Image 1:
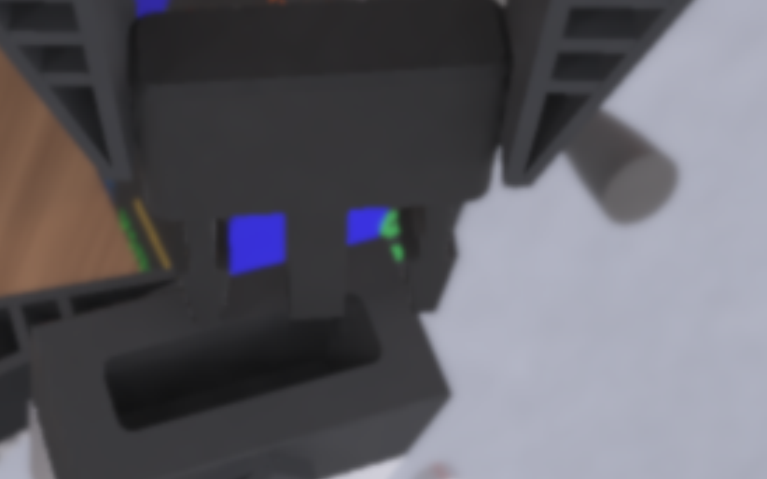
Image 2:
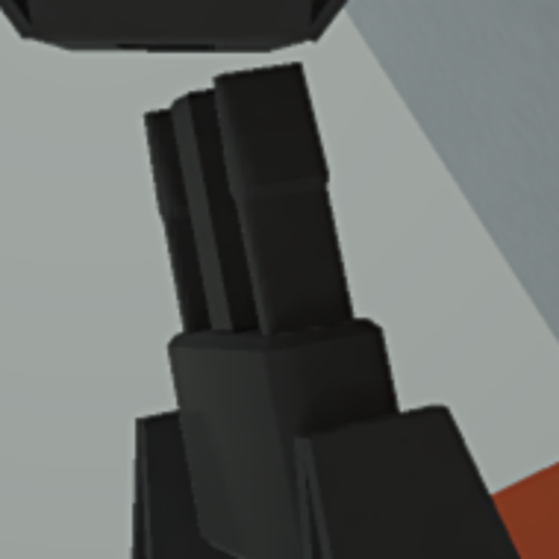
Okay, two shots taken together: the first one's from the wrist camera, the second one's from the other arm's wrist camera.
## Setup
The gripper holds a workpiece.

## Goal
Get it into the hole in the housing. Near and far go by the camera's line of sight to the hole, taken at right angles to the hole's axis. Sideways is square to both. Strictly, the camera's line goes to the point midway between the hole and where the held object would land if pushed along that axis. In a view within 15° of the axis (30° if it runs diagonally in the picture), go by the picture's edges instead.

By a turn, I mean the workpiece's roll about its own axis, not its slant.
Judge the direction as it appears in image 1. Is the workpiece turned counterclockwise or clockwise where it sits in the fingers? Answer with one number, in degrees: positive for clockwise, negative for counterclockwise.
-6

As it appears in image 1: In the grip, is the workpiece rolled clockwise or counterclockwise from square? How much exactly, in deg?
6 degrees counterclockwise

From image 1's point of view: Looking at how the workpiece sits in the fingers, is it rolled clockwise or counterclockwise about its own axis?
Counterclockwise
